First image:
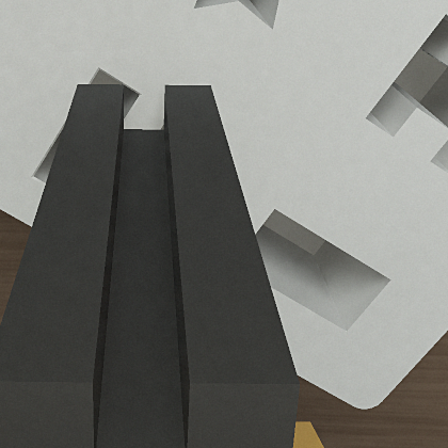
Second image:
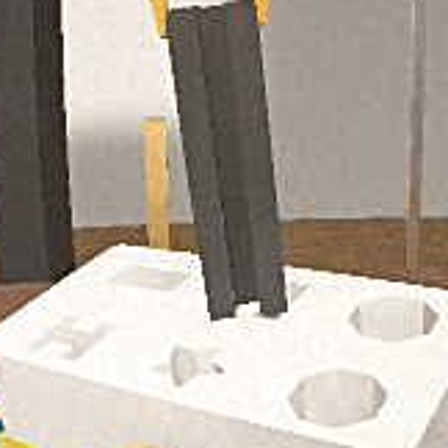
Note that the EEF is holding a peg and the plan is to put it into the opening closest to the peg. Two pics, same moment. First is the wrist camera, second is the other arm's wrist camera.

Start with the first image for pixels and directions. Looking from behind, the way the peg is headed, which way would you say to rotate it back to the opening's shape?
Clockwise.
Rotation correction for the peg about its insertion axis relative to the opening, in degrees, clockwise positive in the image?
+32
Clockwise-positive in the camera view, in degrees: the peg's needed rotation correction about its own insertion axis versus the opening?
32°
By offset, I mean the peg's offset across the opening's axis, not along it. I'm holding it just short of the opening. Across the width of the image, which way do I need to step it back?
To the left.
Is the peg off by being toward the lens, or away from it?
Toward the lens, 3.8 mm.
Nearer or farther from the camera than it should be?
nearer
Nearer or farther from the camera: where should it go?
farther
